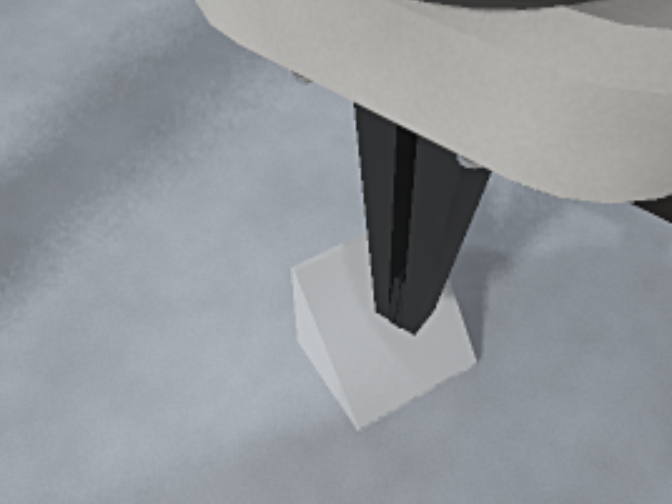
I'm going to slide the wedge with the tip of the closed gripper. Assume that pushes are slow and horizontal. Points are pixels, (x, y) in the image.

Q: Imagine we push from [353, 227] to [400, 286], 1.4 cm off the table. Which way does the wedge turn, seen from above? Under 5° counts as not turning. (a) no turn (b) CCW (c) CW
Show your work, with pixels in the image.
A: In the image, it goes mostly down.
The center of mass is at [378, 317].
The push's line passes right of the center of mass.
Pushing down, right of the center of mass, turns it clockwise.
Answer: c
